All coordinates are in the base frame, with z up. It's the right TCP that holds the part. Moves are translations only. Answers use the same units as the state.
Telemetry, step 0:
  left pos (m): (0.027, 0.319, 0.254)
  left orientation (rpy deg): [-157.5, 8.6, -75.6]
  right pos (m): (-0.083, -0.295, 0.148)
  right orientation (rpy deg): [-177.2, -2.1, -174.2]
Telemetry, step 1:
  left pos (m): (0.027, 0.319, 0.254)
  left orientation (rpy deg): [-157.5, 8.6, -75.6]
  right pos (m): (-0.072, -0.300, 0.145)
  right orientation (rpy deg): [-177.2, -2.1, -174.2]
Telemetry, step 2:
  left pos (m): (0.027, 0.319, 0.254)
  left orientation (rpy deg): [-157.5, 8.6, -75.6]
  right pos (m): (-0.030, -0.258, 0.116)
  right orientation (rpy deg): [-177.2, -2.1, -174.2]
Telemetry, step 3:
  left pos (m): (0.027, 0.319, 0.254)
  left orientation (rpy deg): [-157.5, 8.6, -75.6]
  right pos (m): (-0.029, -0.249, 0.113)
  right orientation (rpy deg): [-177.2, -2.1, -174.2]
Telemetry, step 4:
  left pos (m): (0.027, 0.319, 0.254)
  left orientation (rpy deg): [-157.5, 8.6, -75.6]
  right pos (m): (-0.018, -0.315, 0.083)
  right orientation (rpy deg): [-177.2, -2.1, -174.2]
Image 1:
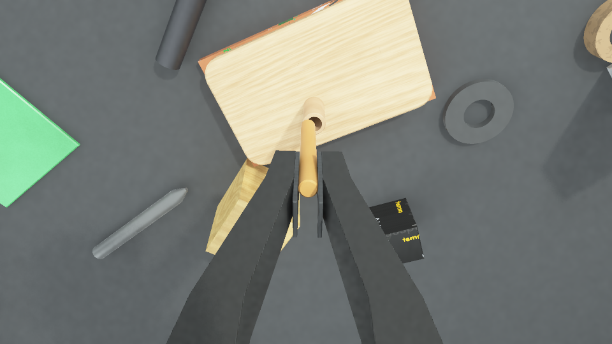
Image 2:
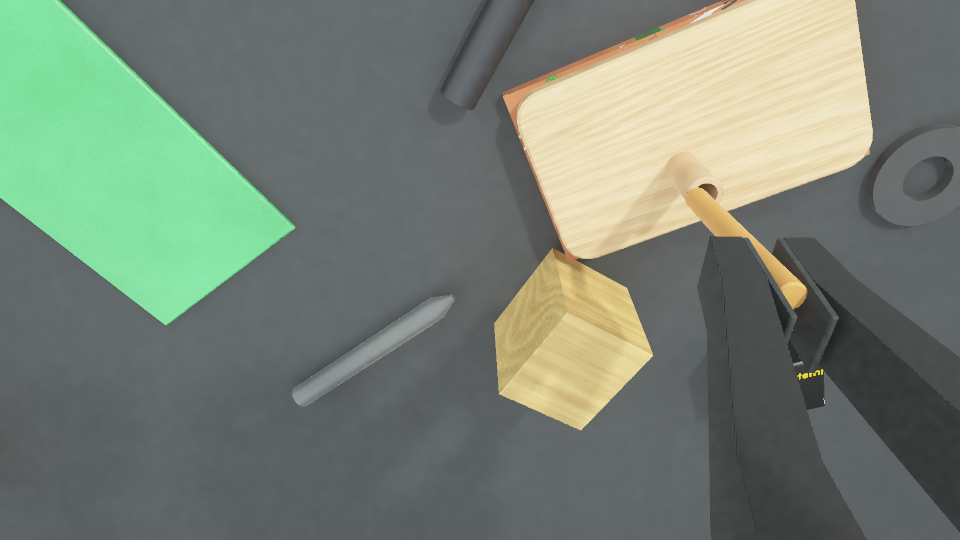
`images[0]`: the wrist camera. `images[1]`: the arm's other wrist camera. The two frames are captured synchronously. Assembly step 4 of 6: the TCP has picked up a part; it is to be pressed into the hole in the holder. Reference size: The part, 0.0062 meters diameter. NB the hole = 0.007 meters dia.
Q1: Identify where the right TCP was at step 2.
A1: (-0.030, -0.258, 0.116)
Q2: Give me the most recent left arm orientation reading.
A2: [-157.5, 8.6, -75.6]
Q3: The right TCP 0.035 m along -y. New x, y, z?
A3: (-0.018, -0.350, 0.083)
